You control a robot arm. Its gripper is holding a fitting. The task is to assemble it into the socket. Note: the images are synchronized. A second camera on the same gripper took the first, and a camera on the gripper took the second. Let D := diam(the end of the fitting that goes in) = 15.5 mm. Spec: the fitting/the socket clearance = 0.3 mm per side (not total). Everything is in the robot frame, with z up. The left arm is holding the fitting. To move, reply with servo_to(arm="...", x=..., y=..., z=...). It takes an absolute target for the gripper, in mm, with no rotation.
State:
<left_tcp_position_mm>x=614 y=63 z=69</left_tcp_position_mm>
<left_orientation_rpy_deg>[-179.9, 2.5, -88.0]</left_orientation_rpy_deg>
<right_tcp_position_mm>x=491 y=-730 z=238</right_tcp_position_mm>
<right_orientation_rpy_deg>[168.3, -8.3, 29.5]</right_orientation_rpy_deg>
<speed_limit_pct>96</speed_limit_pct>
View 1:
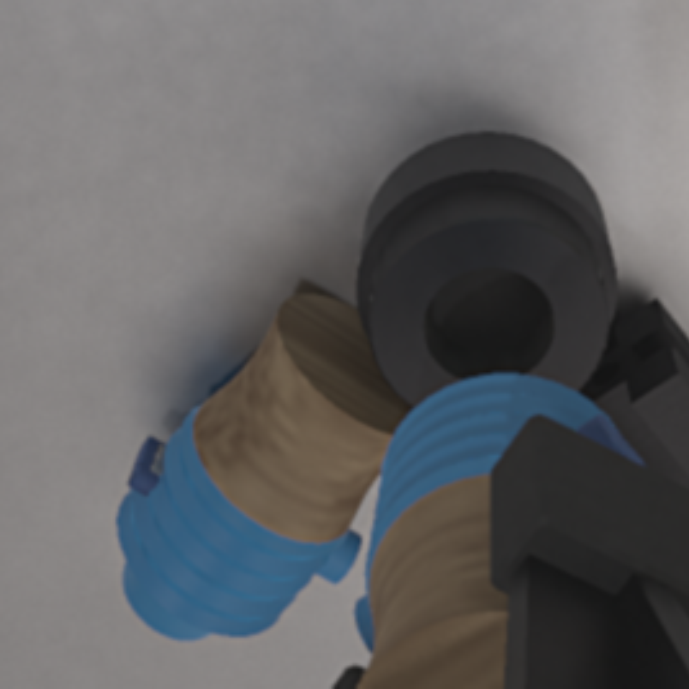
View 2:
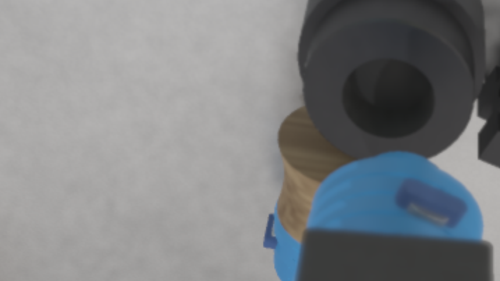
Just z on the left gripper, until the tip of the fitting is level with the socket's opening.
servo_to(arm="left", x=614, y=63, z=50)
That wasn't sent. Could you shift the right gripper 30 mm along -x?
servo_to(arm="right", x=461, y=-730, z=238)
